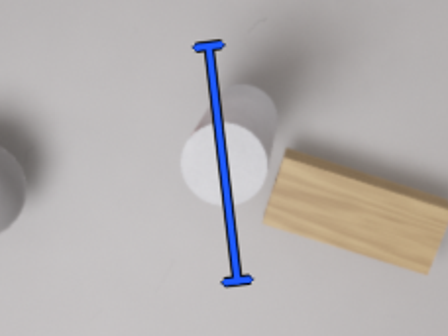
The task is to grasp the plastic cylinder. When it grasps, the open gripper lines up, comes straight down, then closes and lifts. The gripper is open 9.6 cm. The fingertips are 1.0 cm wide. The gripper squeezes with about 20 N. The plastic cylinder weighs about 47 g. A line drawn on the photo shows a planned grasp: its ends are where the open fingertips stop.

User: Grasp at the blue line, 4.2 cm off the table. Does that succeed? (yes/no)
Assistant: yes
